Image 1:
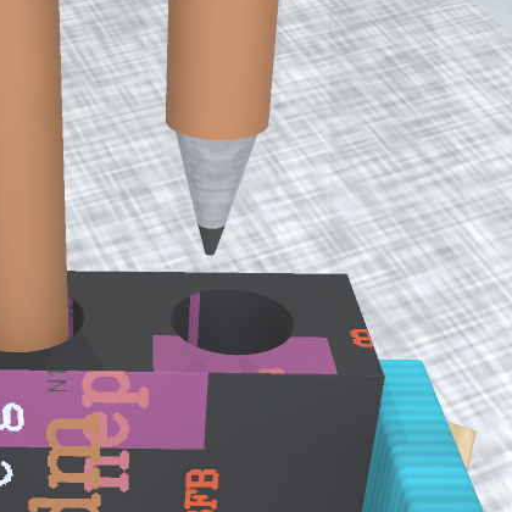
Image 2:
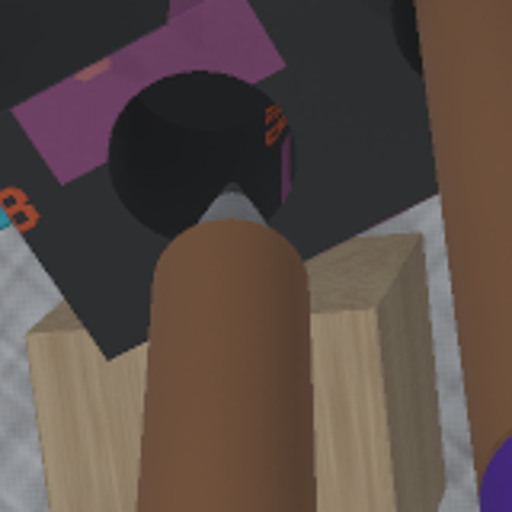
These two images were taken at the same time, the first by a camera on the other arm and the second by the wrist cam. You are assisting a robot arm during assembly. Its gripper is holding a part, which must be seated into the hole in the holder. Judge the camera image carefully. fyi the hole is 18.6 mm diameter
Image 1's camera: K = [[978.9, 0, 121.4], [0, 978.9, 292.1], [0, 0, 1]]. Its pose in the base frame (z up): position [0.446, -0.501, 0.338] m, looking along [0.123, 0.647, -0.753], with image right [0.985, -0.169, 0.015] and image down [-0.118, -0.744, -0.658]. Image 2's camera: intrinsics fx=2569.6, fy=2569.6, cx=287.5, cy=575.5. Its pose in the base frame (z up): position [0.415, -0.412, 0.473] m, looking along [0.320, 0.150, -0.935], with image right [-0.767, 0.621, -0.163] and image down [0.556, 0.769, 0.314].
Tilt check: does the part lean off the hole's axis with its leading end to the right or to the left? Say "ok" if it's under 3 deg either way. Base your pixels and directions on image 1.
ok
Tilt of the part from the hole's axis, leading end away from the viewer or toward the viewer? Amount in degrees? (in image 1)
0 deg
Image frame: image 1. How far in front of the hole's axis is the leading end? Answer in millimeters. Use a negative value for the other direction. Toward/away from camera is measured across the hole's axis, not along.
0.9
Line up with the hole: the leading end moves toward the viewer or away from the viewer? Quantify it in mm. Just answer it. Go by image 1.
away, 0.9 mm
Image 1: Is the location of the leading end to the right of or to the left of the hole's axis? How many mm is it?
left, 3.9 mm
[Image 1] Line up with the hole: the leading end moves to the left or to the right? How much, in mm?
right, 3.9 mm
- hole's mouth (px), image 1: (232, 320)
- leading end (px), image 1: (209, 253)
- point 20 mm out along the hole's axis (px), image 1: (240, 199)
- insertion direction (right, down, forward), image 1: [0.00, 0.86, 0.51]
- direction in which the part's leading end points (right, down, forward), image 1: [0.00, 0.86, 0.51]
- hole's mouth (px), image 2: (201, 159)
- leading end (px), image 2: (232, 189)
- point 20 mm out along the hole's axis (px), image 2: (197, 252)
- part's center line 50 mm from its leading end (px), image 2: (227, 469)
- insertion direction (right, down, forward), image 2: [-0.01, -0.56, 0.83]
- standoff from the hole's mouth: 11.7 mm
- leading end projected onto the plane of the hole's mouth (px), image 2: (234, 137)
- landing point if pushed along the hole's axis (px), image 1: (206, 321)
